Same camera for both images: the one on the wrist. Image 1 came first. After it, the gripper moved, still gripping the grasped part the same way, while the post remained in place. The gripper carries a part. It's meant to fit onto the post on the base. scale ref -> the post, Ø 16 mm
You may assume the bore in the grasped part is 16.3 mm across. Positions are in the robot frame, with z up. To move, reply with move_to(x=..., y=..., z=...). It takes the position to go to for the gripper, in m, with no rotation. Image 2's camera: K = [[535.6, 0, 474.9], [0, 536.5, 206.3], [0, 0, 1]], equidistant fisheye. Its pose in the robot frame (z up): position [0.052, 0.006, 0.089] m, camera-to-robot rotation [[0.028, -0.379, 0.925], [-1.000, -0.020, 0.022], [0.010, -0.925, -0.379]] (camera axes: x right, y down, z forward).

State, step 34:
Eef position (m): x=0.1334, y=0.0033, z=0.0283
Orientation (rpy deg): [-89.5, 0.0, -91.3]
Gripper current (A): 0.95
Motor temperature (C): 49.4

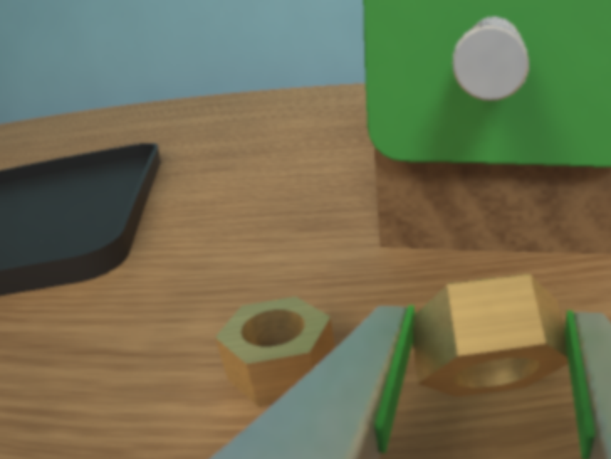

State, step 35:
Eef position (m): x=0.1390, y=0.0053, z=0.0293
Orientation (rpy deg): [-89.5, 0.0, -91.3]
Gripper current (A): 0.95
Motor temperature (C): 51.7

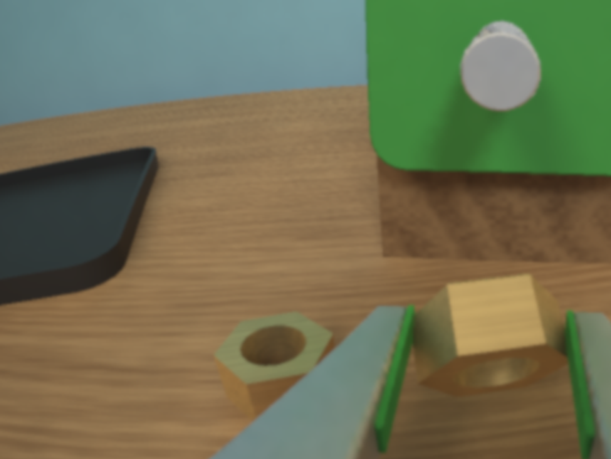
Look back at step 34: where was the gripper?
x=0.1334, y=0.0033, z=0.0283
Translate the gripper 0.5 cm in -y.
move_to(x=0.1390, y=0.0003, z=0.0293)
